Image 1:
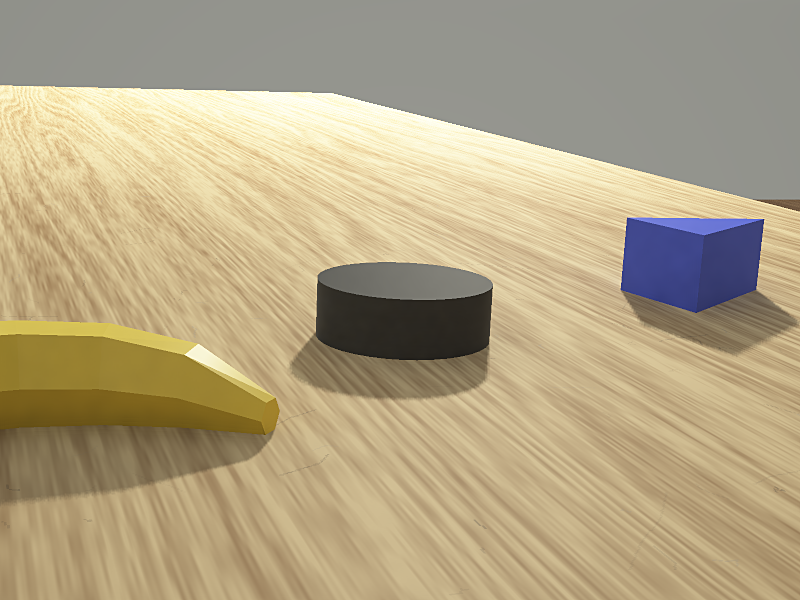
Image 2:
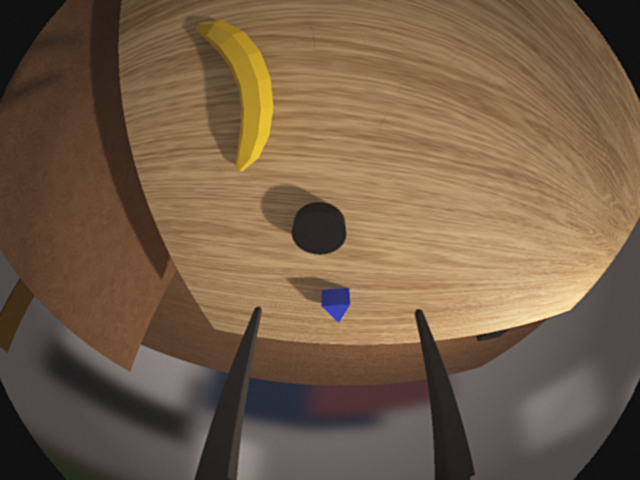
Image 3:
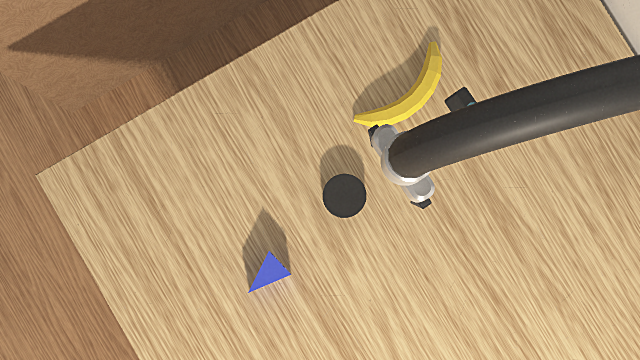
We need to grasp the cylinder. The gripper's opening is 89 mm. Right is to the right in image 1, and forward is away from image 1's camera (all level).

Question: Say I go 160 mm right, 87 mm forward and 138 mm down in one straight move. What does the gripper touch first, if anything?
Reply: Nothing
